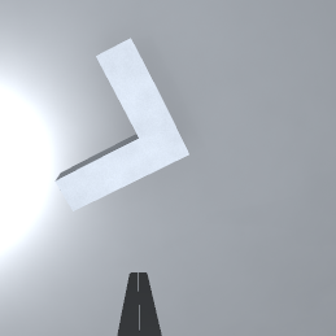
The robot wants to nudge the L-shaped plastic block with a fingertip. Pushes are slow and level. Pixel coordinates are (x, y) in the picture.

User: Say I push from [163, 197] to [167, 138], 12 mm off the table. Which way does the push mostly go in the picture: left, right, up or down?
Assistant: up

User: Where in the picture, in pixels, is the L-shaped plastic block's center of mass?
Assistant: [126, 133]

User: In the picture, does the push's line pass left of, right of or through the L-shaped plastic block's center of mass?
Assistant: Right of it

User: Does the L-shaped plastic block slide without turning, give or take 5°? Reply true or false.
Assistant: false
